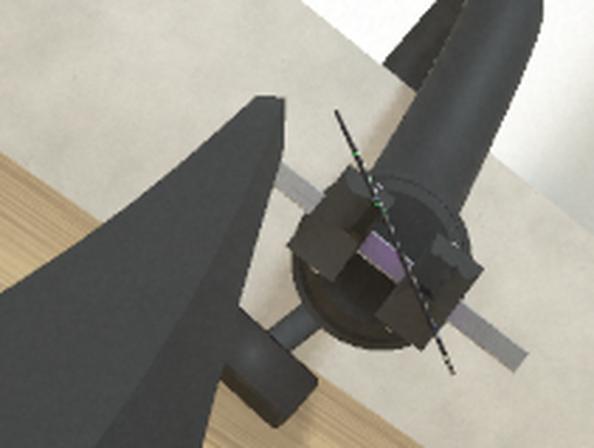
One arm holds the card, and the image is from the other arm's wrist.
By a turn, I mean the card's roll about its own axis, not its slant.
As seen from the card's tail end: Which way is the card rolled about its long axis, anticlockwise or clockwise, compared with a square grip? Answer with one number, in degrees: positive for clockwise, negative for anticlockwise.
-28

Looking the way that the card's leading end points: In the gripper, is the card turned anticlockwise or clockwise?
anticlockwise
